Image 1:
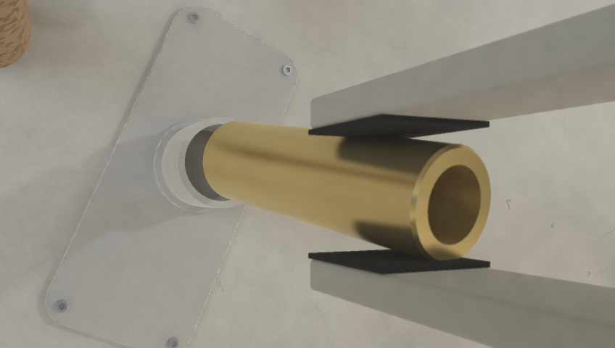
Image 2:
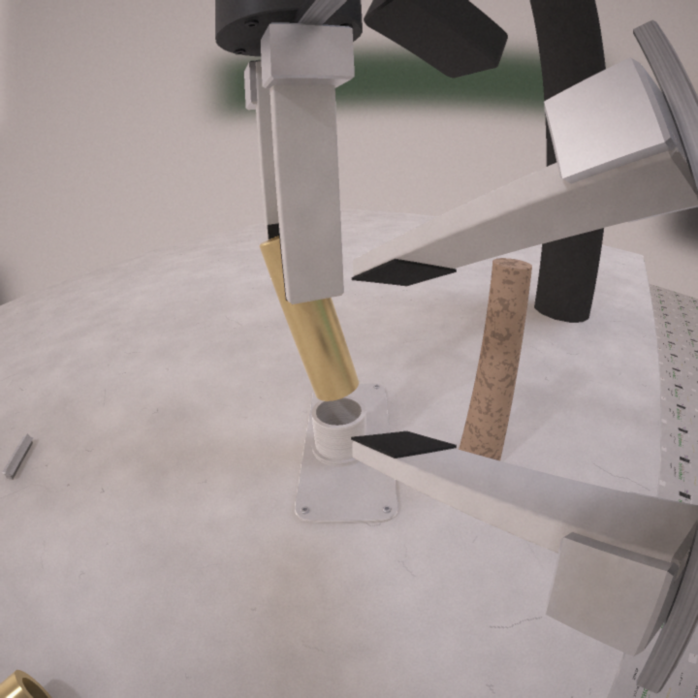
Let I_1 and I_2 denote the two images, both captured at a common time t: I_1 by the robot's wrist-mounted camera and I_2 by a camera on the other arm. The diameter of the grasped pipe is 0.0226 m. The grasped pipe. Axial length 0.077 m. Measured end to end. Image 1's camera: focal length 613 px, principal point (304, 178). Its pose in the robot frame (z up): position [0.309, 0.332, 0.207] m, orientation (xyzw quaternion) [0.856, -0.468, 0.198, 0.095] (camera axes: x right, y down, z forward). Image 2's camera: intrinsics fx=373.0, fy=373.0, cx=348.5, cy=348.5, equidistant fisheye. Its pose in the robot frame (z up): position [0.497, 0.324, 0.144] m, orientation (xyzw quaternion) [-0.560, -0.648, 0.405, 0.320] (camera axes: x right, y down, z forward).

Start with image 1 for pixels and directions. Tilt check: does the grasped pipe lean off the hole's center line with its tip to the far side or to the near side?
near side
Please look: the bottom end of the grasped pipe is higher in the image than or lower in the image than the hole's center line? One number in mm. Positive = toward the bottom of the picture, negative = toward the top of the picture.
0.0
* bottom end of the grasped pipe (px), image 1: (238, 160)
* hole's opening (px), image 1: (222, 162)
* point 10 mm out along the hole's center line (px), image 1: (233, 160)
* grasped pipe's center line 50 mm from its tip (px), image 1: (356, 184)
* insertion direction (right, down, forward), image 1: [-0.43, 0.02, 0.90]
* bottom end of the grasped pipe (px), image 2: (337, 387)
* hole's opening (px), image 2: (338, 410)
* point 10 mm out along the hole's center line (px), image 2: (337, 394)
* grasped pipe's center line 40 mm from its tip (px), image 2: (310, 314)
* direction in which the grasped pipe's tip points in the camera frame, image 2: [0.29, 0.87, 0.40]
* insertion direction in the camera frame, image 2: [0.04, 0.88, 0.47]
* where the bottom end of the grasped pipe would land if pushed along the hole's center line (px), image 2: (338, 410)
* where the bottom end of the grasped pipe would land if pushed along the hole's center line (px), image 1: (222, 162)
